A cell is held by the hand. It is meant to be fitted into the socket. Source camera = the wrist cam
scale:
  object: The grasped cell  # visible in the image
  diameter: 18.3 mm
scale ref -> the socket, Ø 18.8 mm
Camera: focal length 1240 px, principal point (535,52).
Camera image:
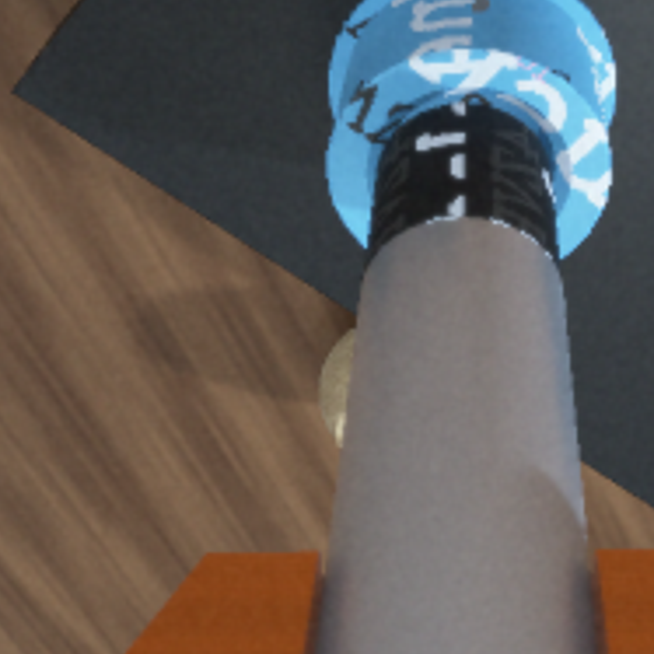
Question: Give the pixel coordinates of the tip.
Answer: (464,176)

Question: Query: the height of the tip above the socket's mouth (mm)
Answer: 4 mm

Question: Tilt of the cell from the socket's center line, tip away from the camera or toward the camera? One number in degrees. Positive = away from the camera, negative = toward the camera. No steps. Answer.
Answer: 0

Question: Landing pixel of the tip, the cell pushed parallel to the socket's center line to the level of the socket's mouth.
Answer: (465,157)

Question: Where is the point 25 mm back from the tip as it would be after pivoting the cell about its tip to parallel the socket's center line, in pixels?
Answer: (456,337)

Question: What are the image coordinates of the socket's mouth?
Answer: (469,176)

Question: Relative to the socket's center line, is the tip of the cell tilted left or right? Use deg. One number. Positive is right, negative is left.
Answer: -1

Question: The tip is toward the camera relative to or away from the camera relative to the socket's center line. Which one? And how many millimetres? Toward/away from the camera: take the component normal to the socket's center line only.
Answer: Toward, 2 mm

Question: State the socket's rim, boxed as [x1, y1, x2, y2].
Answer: [382, 101, 555, 246]

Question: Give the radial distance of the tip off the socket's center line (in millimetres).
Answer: 2 mm
